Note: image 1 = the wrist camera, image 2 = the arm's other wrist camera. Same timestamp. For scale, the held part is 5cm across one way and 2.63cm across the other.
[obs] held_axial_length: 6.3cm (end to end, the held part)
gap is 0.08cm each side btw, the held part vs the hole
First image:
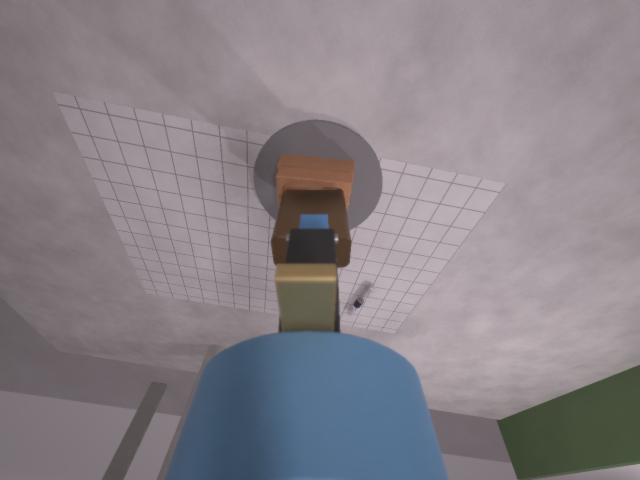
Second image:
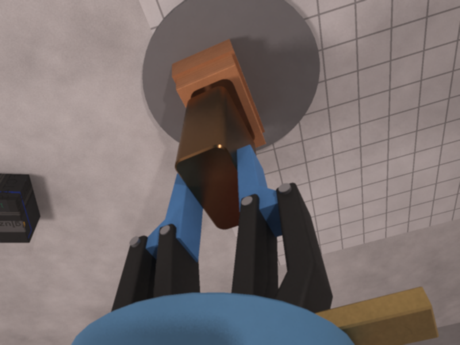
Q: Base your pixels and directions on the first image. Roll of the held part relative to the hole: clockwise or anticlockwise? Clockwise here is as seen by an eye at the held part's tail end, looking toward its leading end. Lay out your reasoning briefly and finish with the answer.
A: Across its leading end, its midline runs from (283, 203) to (342, 203)
Matched to the hole, that would run from (283, 202) to (342, 205)
So it's rolled about 4° anticlockwise
=> Anticlockwise

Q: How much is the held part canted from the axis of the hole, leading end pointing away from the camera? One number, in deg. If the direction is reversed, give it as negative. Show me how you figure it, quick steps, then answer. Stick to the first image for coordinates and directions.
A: Leading end at (313, 203)
10 mm back along its center line: (313, 210)
If it were straight, that would be at (312, 211)
The difference has a component of 1.0 px nearer to the camera
At about 1.02 px/mm, that's 1.0 / 1.02 = 1.0 mm
Its tail end leans asin(1.0 / 10) = 6° that way, so its leading end points further from the camera
=> 6

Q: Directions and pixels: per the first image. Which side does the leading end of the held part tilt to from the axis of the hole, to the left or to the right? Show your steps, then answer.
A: Leading end at (313, 203)
10 mm back along its center line: (313, 210)
If it were straight, that would be at (312, 211)
The difference has a component of 0.8 px to the right
At about 1.26 px/mm, that's 0.8 / 1.26 = 0.6 mm
Its tail end leans asin(0.6 / 10) = 3° that way, so its leading end points to the left
=> Left

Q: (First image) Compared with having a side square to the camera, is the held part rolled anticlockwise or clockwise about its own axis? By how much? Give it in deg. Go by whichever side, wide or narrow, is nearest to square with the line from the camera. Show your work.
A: Across its leading end, its midline runs from (283, 203) to (342, 203)
Square to the camera, that would run from (283, 202) to (342, 205)
So it's rolled about 3° anticlockwise
=> 3° anticlockwise

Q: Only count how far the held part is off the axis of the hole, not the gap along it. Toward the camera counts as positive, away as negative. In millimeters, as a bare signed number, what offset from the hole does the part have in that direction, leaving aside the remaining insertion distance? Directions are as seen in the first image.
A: 1.9

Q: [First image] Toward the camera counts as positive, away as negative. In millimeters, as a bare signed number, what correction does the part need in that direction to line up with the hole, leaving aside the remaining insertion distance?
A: -1.9

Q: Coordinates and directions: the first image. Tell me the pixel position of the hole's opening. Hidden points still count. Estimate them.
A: (312, 199)

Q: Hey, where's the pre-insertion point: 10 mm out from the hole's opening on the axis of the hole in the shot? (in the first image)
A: (311, 206)

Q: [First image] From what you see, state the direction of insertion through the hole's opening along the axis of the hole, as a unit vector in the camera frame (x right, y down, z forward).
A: [0.08, -0.67, 0.74]

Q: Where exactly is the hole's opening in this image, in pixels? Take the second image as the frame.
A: (224, 119)

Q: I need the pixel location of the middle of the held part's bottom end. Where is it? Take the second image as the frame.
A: (222, 125)

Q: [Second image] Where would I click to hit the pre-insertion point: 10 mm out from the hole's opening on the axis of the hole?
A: (226, 127)

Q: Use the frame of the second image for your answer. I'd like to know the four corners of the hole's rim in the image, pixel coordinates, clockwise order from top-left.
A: (187, 93), (230, 75), (257, 141), (219, 155)

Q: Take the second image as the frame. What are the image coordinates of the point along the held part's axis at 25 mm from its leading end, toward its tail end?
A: (222, 148)

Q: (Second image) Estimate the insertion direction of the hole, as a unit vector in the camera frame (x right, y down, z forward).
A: [-0.11, -0.63, 0.77]

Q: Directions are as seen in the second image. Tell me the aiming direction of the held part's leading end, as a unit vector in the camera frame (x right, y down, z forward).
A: [0.00, -0.61, 0.80]

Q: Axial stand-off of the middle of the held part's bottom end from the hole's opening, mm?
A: 8.9 mm

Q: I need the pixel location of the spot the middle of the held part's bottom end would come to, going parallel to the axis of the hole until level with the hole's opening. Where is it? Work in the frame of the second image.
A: (221, 118)

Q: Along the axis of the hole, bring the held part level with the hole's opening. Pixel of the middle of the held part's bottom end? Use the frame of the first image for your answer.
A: (314, 197)

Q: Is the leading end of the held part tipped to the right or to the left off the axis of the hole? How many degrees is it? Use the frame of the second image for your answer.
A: 6° right
